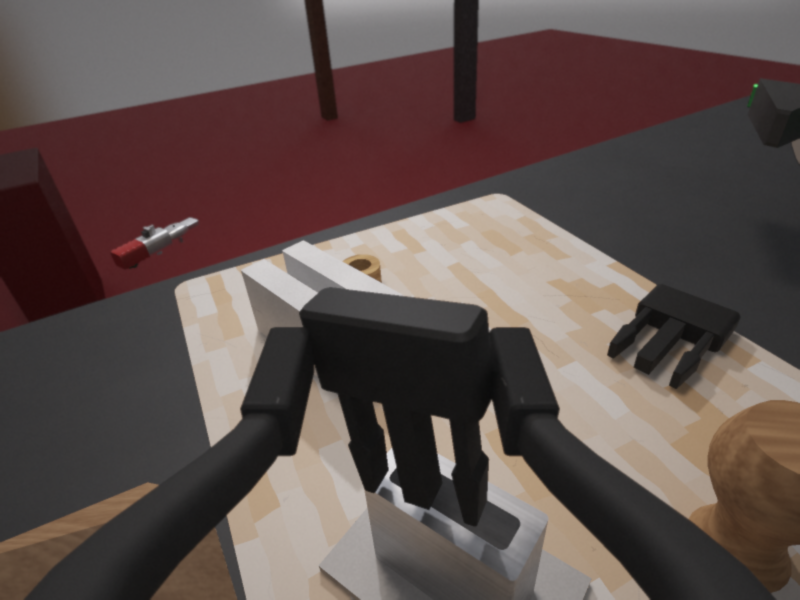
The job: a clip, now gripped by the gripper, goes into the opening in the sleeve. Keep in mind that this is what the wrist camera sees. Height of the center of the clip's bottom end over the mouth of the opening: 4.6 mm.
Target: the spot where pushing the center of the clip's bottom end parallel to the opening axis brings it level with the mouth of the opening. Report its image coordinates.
[424, 505]
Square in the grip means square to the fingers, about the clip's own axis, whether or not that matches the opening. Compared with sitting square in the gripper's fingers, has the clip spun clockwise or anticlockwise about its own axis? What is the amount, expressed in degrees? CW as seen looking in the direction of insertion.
Clockwise, 27°
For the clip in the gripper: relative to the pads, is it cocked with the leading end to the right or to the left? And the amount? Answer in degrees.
Right, 9°
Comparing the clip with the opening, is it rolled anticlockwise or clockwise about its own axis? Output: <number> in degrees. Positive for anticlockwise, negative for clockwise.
11
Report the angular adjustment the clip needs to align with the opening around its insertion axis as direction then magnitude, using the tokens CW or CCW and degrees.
CW 11
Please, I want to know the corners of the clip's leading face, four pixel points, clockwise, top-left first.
[378, 465], [488, 498], [476, 527], [363, 490]
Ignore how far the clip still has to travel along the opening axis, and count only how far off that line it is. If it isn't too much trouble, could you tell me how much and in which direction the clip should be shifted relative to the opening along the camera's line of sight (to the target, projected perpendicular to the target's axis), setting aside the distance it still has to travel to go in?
1.7 mm away from the camera
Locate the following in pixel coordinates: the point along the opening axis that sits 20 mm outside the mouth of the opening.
[451, 442]
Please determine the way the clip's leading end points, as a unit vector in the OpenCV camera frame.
[0.15, 0.85, 0.50]
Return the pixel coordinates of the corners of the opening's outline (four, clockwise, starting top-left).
[407, 454], [523, 521], [504, 553], [386, 479]
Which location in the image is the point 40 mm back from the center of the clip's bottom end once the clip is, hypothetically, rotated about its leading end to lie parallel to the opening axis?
[416, 360]
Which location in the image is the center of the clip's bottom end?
[423, 494]
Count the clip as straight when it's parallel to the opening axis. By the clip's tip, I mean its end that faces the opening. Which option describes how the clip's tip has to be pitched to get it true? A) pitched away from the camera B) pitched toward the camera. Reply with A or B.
A
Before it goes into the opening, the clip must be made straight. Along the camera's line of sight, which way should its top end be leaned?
Toward the camera
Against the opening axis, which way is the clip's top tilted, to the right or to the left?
Left
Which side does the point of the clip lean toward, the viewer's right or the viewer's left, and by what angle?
The viewer's right, 6°
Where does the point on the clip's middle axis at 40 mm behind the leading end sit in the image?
[395, 348]
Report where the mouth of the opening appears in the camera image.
[451, 499]
